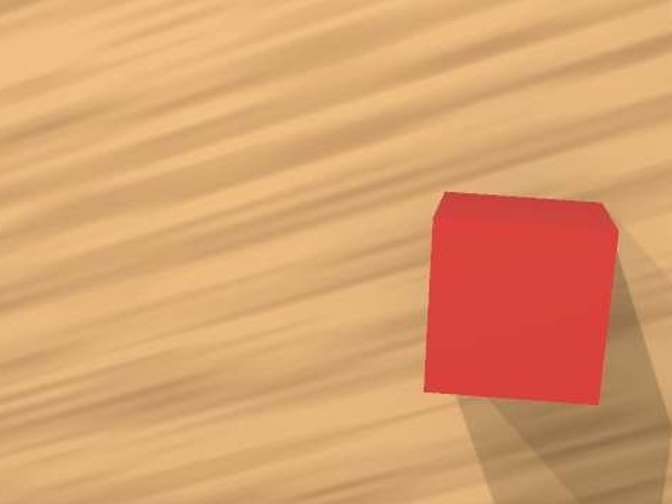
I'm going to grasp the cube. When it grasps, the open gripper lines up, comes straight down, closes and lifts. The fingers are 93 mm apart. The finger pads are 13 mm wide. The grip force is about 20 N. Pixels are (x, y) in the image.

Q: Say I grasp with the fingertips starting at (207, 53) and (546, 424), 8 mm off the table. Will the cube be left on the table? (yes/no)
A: yes
